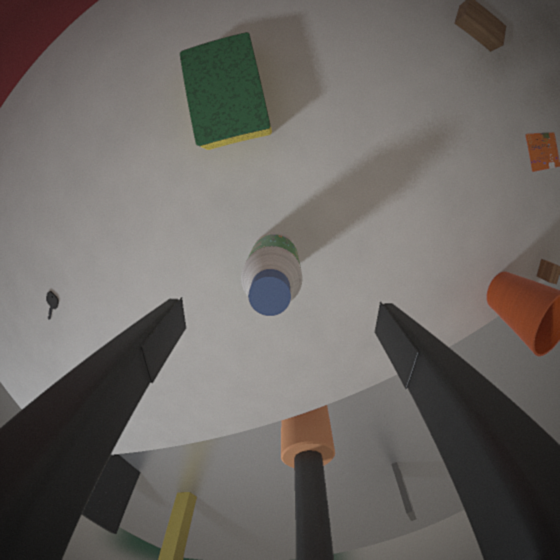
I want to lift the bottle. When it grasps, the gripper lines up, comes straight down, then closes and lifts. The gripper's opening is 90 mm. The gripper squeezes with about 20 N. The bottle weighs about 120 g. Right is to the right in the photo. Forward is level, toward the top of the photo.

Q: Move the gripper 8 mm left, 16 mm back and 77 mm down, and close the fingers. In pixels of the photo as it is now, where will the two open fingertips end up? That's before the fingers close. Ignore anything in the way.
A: (211, 286) and (332, 289)

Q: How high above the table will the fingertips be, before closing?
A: 90 mm

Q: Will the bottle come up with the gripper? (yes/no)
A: yes

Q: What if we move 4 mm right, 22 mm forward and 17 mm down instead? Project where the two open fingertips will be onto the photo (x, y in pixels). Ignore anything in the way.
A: (197, 257) and (378, 262)

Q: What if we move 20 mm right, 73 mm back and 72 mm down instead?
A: (251, 354) and (359, 355)

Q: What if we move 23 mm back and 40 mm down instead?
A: (210, 317) and (352, 320)

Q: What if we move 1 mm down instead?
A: (185, 311) and (376, 315)

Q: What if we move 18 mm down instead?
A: (195, 297) and (366, 301)

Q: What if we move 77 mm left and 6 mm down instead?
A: (74, 302) and (214, 311)

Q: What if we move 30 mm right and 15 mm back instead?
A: (248, 342) and (424, 340)

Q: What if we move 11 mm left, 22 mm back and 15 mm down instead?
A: (180, 335) and (344, 340)
